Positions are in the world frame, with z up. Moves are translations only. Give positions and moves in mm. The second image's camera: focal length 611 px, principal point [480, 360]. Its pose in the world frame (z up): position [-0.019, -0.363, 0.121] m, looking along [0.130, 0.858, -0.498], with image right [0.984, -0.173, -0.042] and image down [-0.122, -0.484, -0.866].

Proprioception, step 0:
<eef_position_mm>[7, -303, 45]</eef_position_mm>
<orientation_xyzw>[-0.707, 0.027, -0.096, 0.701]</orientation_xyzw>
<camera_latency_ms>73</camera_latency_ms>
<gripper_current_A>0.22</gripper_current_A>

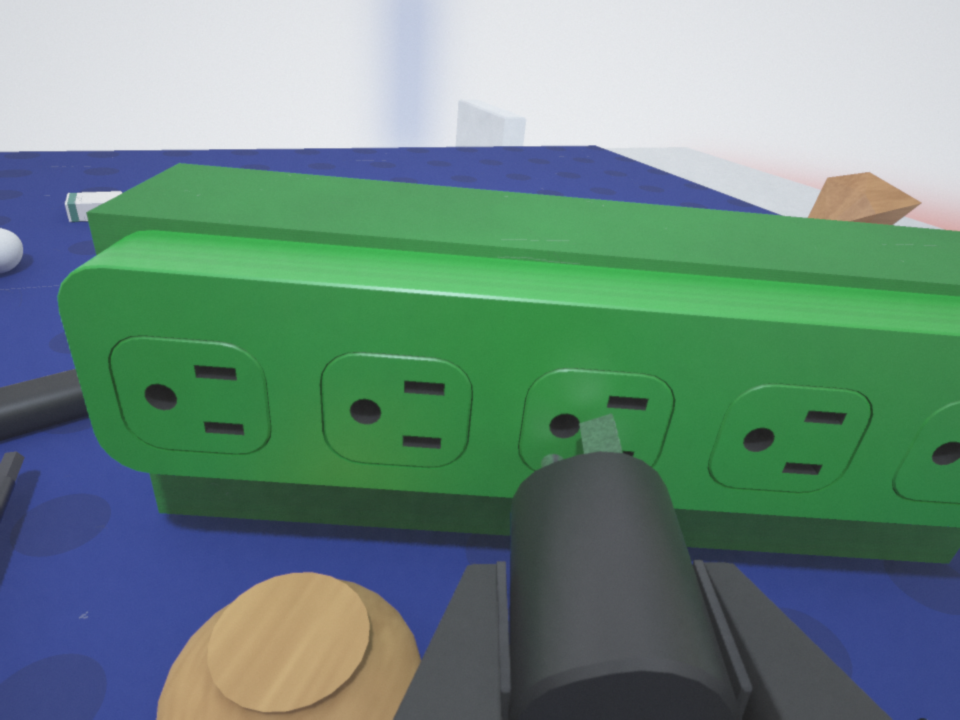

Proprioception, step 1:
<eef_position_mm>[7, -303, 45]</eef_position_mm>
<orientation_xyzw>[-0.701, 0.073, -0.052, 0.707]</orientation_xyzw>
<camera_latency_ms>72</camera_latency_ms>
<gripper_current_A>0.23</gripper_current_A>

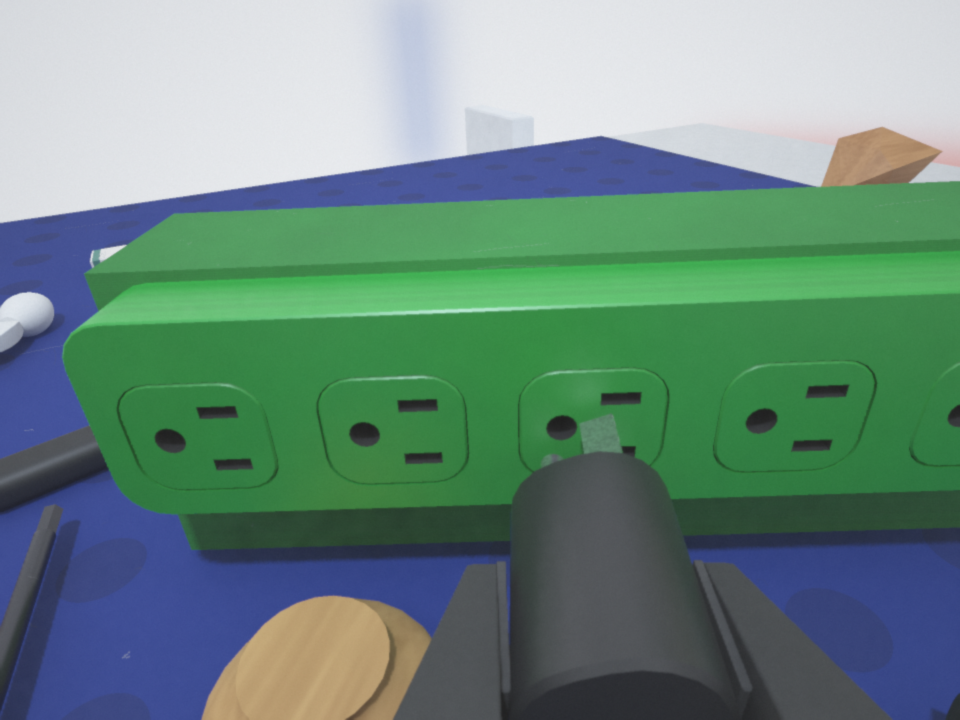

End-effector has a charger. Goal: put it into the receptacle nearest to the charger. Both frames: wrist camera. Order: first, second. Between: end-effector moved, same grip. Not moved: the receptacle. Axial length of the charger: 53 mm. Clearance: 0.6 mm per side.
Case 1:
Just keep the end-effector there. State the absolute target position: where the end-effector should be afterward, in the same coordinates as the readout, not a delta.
[7, -303, 45]
